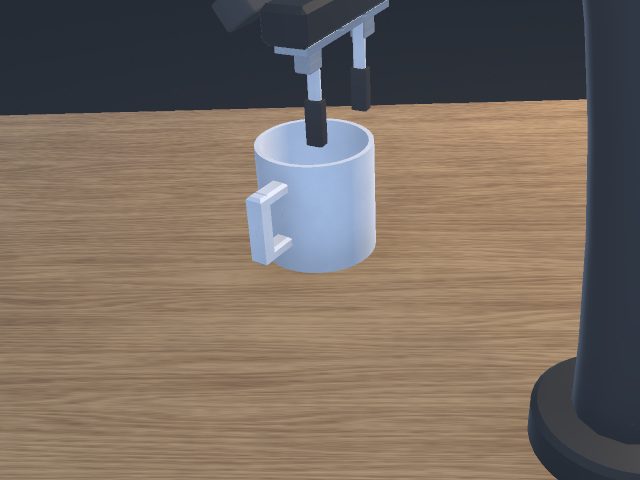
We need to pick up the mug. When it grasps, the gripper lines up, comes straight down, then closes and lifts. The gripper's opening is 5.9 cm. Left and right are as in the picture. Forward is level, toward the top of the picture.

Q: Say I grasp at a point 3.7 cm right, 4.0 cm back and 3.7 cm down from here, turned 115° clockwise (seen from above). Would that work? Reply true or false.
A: false
